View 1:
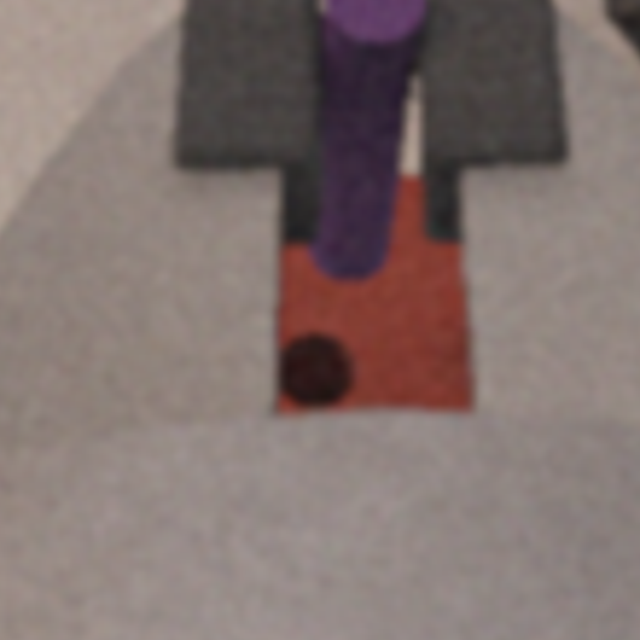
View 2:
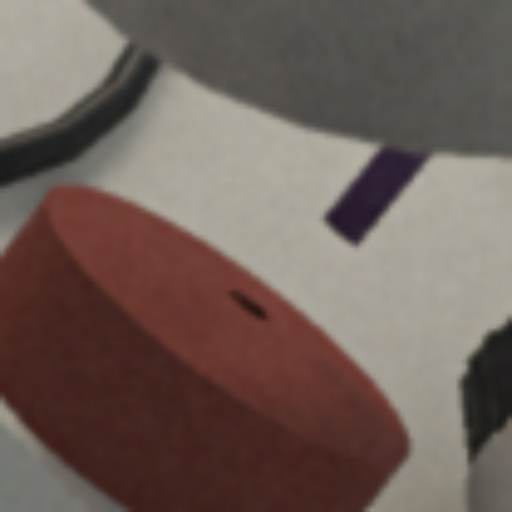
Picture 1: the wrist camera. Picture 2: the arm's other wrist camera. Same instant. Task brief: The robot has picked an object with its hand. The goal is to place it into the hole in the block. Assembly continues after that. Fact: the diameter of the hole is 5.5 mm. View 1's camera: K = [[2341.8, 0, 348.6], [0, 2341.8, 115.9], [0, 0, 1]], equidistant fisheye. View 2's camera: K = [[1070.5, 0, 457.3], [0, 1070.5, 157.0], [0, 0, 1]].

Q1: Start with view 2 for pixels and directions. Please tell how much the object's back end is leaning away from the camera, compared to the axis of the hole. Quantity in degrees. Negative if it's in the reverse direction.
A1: 0
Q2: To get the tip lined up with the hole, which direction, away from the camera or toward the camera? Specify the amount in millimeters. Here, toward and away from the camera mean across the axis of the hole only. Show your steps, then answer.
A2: View 2: tip at (339, 232), hole at (249, 305)
View 1: tip at (349, 246), hole at (315, 370)
Let g be the gap along the axis, d the offset away from view 2's camera, and s the offset to the right in view 2
s ≈ 2.9 mm
In view 2 it looks 11.9 mm out along the axis: 0.97 g + 0.22 d = 11.9
In view 1 it looks 7.6 mm out along the axis: 0.38 g + 0.88 d + 0.28 s = 7.6
Solving: g = 11.7 mm, d = 2.7 mm
Answer: Toward, 2.7 mm
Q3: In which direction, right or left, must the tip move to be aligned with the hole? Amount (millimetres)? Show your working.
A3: Tip at (339, 232), hole at (249, 305)
Gap along the axis ≈ 11.5 mm
Pushed straight in, it lands at (274, 317)
Its miss has a component of 27.3 px right
Scale that way ≈ 9.35 px/mm
Offset = 27.3 / 9.35 = 2.9 mm
Answer: Left, 2.9 mm
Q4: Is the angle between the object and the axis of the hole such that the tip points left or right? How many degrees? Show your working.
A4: Tip at (339, 232)
10 mm back along its center line: (398, 161)
If it were straight, that would be at (395, 159)
The difference has a component of 2.8 px right
At about 9.23 px/mm, that's 2.8 / 9.23 = 0.3 mm
Its back end leans asin(0.3 / 10) = 2° that way, so its tip points left
Answer: Left, 2 degrees
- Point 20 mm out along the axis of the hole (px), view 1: (317, 237)
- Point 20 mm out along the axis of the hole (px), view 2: (364, 155)
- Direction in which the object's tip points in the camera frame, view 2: [-0.63, 0.77, 0.00]
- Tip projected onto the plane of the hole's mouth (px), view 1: (346, 321)
